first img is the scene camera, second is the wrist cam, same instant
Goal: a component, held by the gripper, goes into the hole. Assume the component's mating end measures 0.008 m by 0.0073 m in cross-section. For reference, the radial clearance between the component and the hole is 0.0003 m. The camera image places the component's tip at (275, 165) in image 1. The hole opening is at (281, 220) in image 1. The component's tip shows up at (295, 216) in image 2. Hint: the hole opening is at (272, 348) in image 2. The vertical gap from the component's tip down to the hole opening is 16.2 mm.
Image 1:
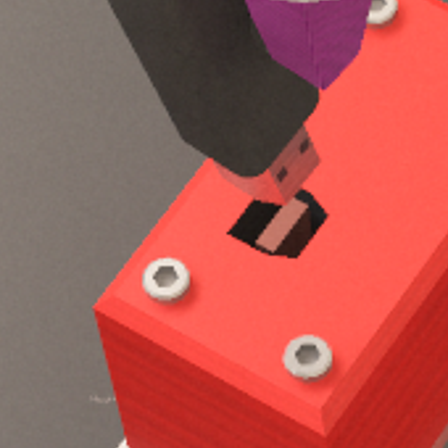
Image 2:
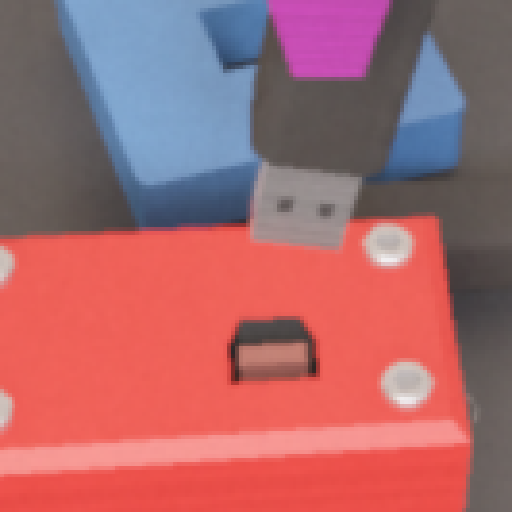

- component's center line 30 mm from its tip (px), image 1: (208, 29)
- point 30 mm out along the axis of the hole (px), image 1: (257, 60)
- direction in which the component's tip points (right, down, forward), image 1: [0.13, 0.39, 0.91]
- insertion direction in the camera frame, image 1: [0.01, 0.50, 0.87]
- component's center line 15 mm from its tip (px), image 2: (324, 104)
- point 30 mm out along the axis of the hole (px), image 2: (267, 130)
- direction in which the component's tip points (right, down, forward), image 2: [-0.25, 0.57, 0.78]
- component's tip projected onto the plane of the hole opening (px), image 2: (296, 327)
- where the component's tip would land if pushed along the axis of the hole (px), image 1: (287, 248)

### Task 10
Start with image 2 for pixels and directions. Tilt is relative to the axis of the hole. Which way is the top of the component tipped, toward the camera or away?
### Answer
toward

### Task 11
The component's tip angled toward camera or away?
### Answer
away

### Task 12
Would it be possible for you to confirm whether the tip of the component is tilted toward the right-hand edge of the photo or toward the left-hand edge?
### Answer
It is tilted toward the left-hand edge.

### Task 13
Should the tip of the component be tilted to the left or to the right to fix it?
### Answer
The tip should be tilted to the right.

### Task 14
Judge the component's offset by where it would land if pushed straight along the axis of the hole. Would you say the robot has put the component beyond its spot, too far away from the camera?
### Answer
Yes

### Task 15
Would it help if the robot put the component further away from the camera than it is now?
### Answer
No
